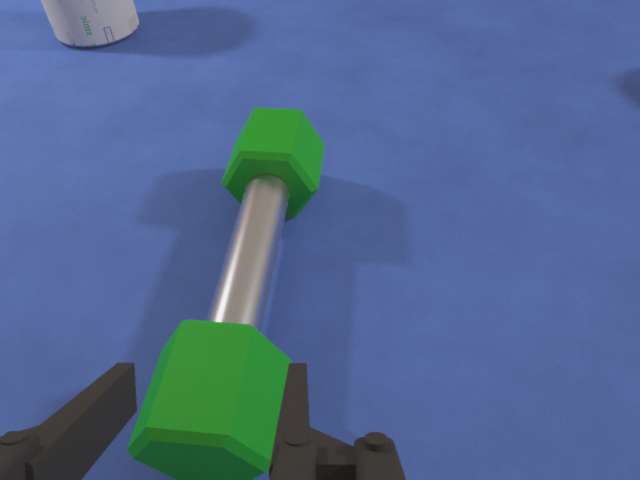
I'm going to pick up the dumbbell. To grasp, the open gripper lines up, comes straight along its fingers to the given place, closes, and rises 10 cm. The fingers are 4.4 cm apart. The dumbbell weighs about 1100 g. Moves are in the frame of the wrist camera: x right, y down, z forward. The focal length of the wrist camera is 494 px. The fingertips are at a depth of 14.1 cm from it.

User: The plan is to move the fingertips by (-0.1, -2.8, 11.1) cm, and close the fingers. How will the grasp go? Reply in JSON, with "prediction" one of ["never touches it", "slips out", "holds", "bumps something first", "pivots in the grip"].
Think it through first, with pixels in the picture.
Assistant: Open fingertips: (215, 267) and (301, 267)
Their height above the table: 1.1 cm
Way in: clear.
The fingers overlap it by 4.7 cm from their tips.
Width at the pads: 2.8 cm
Once gripped, the pads press on it about 20° from head-on.
Weight: about 1100 g
Center of mass: (251, 258)
The pads can hold that.
Answer: {"prediction": "holds"}
